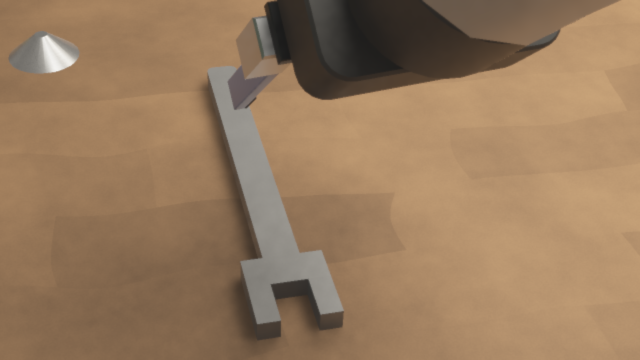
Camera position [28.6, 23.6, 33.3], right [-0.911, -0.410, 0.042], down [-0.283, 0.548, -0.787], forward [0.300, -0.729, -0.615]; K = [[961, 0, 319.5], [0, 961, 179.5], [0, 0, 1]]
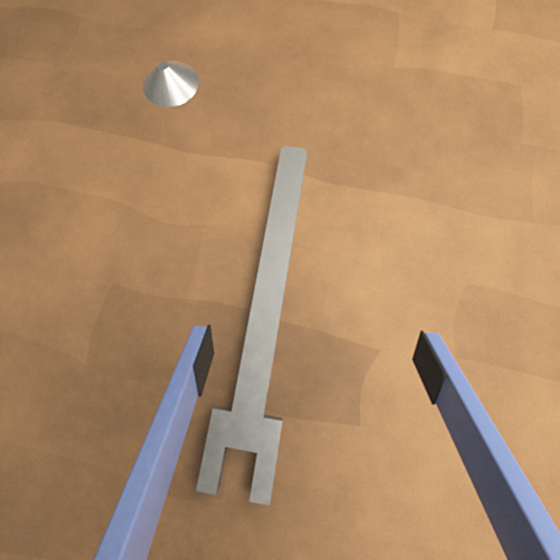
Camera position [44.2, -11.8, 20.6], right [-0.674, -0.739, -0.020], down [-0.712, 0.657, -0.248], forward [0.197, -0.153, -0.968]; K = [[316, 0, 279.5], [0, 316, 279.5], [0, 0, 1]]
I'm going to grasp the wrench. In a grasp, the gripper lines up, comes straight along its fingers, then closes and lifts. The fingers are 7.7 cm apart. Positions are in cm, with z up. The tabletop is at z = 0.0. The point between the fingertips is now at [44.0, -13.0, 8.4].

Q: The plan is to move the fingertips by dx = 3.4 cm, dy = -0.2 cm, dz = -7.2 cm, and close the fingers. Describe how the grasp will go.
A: It's held firmly, and lifts cleanly.
